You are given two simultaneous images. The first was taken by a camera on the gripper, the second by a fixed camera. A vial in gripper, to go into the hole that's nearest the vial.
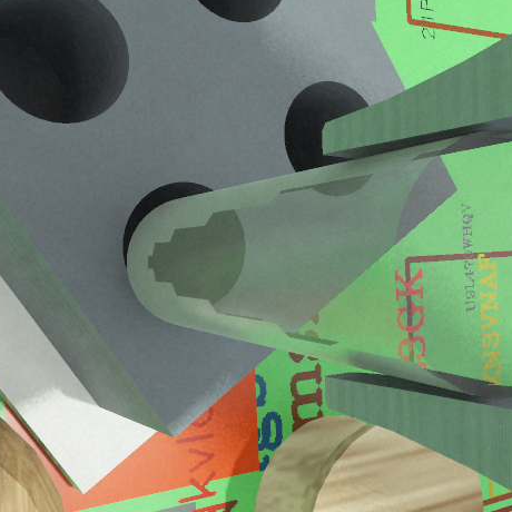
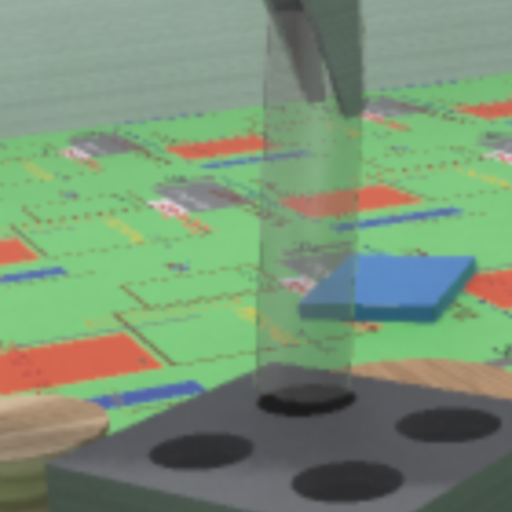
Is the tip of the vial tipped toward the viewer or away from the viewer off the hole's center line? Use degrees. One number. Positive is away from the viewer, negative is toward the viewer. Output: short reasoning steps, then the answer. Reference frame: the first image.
Tip at (189, 261)
50 mm back along its center line: (326, 262)
If it were straight, that would be at (369, 257)
The difference has a component of 41.5 px toward the viewer
At about 7.29 px/mm, that's 41.5 / 7.29 = 5.7 mm
Its tail end leans asin(5.7 / 50) = 7° that way, so its tip points away from the viewer
So: 7

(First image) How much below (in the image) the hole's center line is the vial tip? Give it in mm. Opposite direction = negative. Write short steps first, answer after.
Tip at (189, 261), hole at (186, 247)
Gap along the axis ≈ 1.2 mm
Pushed straight in, it lands at (186, 261)
Its miss has a component of 14.9 px toward the bottom of the picture
Scale that way ≈ 6.06 px/mm
Offset = 14.9 / 6.06 = 2.5 mm
So: 2.5

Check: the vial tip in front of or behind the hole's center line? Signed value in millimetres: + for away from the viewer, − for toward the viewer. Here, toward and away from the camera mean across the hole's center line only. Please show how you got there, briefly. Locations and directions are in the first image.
The first image: tip at (189, 261), hole at (186, 247)
The second image: tip at (302, 391), hole at (306, 400)
Let g be the gap along the axis, d the offset away from the first image's camera, and s the offset downward in the first image
s ≈ 2.5 mm
In the first image it looks 0.3 mm out along the axis: 0.4 g + 0.92 d - 0.02 s = 0.3
In the second image it looks 1.9 mm out along the axis: 0.95 g - 0.11 d + 0.29 s = 1.9
Solving: g = 1.2 mm, d = -0.1 mm
So: -0.1

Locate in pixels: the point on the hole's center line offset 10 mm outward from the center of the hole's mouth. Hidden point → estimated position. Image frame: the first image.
(213, 245)

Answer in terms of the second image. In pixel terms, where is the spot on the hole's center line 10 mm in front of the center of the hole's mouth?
(303, 355)

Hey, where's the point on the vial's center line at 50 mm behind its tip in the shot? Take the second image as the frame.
(311, 164)

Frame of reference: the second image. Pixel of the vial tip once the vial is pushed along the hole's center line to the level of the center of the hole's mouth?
(302, 396)

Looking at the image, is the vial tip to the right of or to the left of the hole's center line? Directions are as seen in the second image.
left

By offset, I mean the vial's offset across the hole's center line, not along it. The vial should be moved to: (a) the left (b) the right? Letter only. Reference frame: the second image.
b
